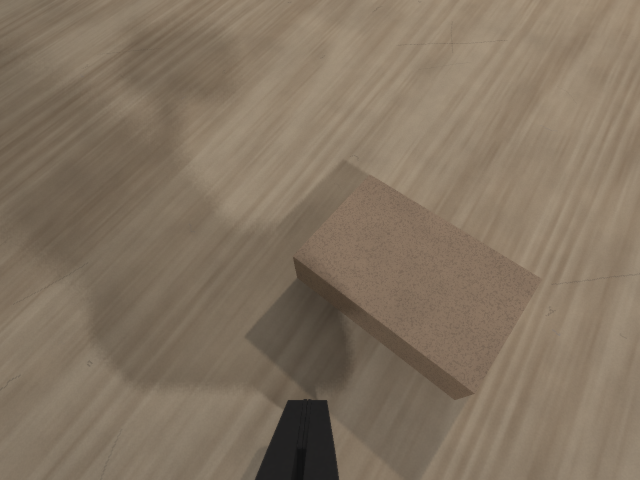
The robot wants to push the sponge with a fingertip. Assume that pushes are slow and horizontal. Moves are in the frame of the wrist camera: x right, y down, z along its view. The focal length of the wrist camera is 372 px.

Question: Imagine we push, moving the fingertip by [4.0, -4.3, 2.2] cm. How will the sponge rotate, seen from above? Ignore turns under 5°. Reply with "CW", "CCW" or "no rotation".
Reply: no rotation
